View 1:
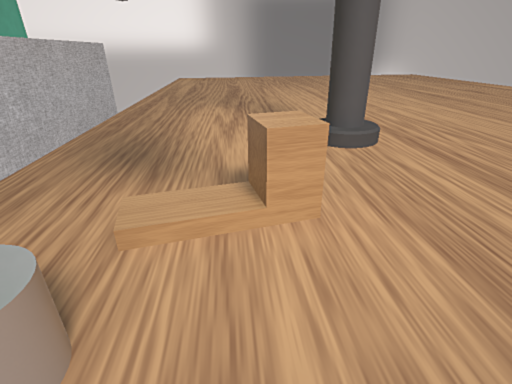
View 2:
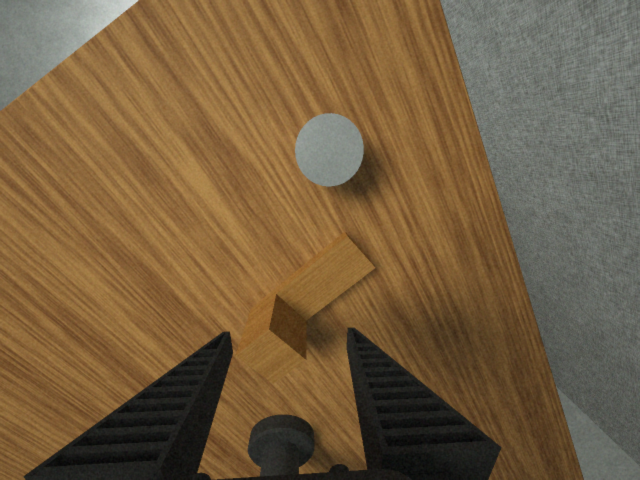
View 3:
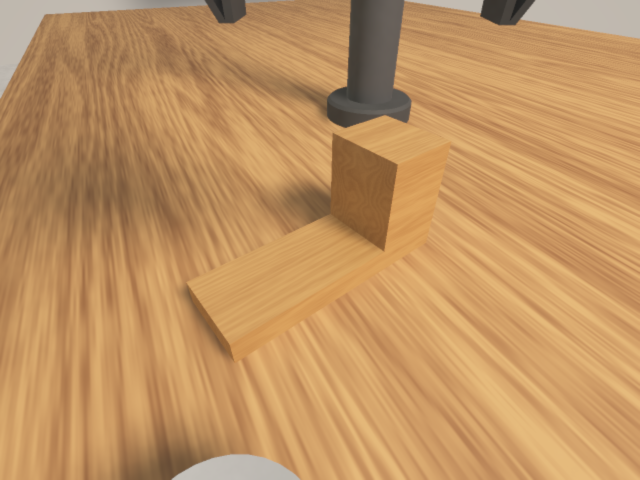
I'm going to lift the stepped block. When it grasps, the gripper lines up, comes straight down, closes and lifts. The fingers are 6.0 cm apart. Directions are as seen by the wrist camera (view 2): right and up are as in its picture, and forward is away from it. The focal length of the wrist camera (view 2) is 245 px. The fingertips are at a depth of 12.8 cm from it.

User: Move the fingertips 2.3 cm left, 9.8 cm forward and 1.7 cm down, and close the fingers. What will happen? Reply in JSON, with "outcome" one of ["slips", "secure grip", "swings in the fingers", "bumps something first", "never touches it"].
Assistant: {"outcome": "slips"}

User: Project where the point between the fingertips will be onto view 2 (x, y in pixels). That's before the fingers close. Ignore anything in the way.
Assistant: (277, 314)

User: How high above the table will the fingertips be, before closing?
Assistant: 4.2 cm
